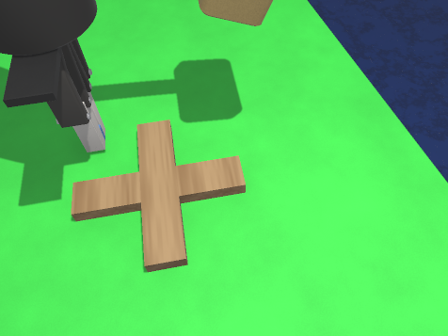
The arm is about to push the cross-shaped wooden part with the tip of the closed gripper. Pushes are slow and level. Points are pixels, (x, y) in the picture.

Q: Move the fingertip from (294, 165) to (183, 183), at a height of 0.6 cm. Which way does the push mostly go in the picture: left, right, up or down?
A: left

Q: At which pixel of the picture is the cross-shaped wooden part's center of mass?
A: (159, 187)

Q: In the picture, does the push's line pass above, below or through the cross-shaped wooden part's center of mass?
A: Through it

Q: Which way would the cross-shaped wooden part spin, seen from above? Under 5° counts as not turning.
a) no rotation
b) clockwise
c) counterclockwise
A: a
